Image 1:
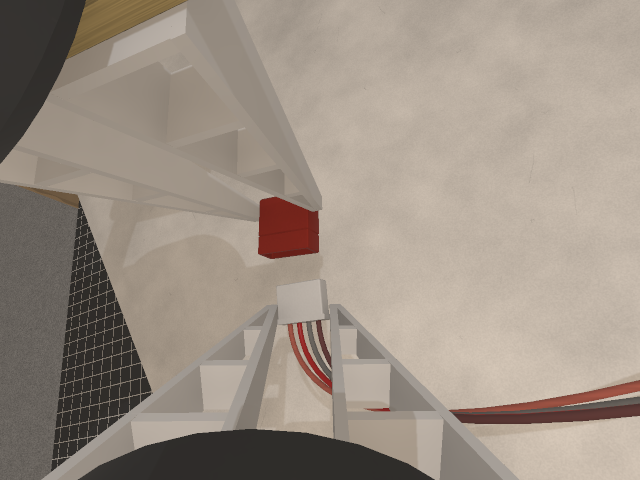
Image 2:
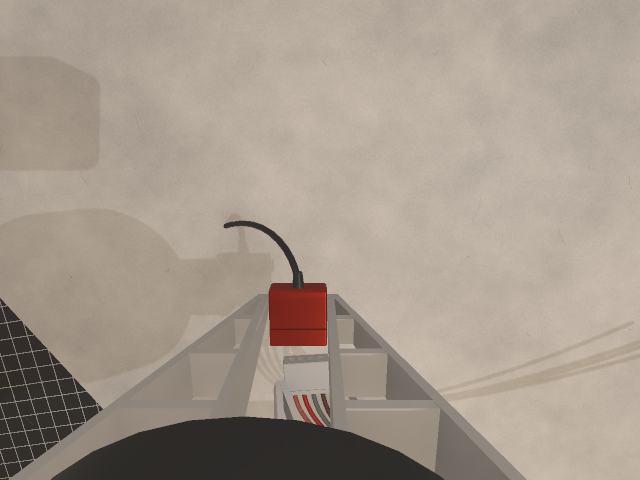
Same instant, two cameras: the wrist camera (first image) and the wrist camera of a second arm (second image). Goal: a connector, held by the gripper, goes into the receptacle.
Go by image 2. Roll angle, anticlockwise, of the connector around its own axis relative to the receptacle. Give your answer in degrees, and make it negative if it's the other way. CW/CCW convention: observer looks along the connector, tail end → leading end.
-1

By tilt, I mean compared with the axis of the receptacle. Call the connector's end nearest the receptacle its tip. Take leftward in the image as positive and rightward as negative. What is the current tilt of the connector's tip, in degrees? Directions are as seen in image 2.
4°

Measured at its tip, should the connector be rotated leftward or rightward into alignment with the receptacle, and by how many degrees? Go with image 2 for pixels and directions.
Rightward, 4°

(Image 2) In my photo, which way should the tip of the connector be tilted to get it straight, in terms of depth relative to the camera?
Away from the camera

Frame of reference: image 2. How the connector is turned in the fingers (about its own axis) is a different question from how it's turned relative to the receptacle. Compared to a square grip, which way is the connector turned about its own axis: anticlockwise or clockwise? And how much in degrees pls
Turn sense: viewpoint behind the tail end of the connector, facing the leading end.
Anticlockwise, 24 deg

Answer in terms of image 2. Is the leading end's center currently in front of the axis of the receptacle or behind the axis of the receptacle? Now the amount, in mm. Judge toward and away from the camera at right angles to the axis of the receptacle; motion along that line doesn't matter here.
Behind, 5.6 mm

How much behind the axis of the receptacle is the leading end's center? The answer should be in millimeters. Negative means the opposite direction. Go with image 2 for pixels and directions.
5.6

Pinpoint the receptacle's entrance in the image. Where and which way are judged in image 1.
[288, 253]

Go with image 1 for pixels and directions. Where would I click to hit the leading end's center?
[300, 283]

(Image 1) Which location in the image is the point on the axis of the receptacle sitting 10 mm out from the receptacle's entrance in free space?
[288, 278]

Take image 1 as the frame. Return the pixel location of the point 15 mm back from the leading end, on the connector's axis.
[303, 320]

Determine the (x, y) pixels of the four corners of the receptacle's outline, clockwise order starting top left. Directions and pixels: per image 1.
[262, 254], [306, 248], [314, 252], [271, 258]

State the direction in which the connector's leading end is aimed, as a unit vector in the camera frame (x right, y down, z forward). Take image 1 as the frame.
[-0.09, -0.96, 0.25]

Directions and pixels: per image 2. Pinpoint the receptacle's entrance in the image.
[298, 340]

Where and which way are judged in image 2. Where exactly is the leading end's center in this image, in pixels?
[305, 358]

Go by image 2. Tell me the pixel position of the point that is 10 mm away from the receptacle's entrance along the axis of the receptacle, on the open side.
[299, 362]

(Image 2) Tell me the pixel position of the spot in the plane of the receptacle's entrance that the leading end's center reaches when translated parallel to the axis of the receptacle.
[305, 334]

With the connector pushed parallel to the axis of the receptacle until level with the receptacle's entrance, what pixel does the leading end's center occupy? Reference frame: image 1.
[300, 256]
